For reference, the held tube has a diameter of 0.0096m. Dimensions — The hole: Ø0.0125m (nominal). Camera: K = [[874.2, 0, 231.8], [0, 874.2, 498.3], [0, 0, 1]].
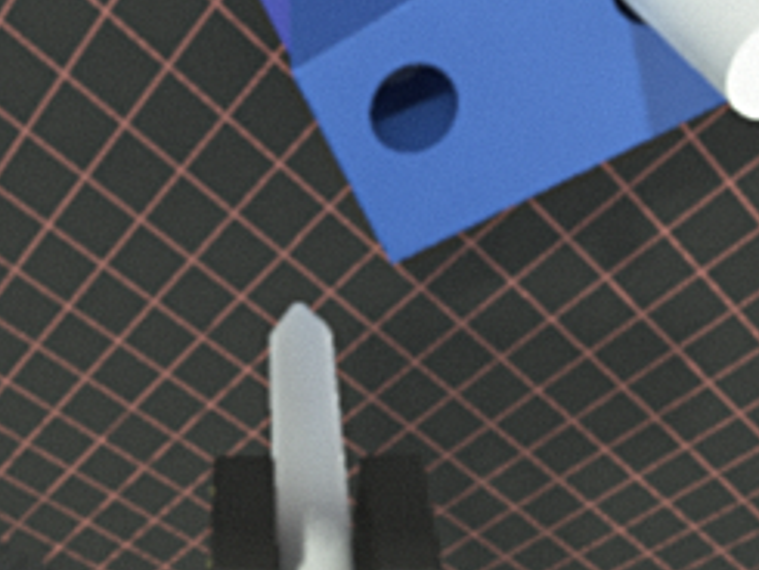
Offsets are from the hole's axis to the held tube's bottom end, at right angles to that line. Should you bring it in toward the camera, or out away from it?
In toward the camera

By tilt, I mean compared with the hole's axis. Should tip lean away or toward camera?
away

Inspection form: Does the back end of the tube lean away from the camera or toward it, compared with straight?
The back end leans 4° away from the camera.

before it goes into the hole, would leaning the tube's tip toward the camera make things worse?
yes

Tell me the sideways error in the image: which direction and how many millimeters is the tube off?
Left, 21 mm

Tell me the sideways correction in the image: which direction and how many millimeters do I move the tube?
Right, 21 mm

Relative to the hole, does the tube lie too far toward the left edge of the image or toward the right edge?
It lies too far toward the left edge.
